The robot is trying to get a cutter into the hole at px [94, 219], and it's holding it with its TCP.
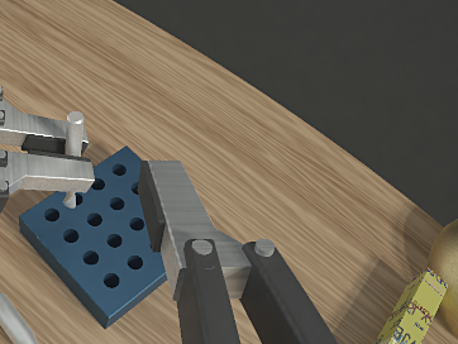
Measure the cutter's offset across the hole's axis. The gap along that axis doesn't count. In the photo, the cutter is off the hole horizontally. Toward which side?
The left side

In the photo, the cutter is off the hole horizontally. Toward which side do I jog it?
The right side

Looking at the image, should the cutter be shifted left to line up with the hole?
No

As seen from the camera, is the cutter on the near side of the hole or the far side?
near
